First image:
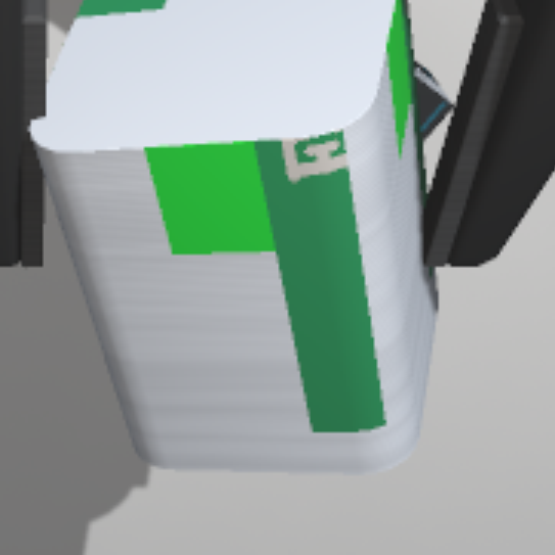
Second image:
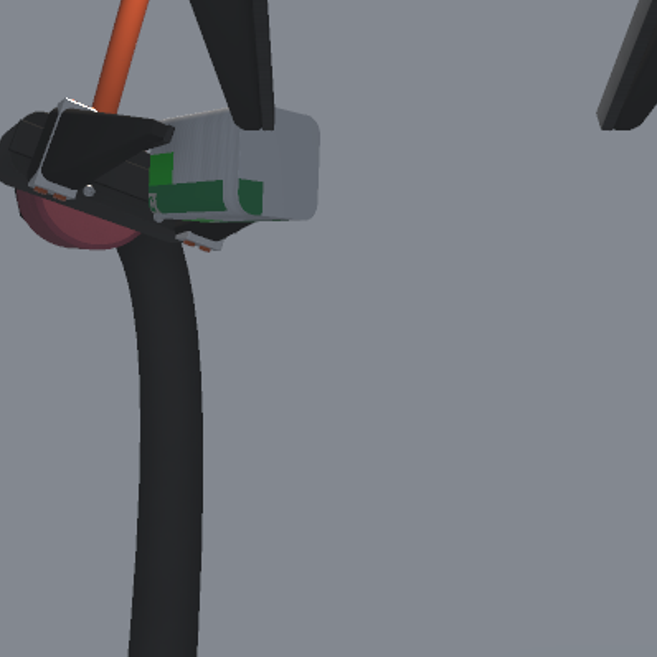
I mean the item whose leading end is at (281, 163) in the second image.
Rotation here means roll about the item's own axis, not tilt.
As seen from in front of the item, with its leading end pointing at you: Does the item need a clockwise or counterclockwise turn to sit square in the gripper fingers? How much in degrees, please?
clockwise, 16°
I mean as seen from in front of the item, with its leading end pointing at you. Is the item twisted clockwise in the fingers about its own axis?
no
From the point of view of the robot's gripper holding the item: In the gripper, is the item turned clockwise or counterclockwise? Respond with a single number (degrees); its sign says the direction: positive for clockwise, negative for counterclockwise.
16
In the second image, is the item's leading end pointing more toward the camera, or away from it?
toward
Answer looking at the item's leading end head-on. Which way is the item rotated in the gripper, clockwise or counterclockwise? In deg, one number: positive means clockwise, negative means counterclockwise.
-16
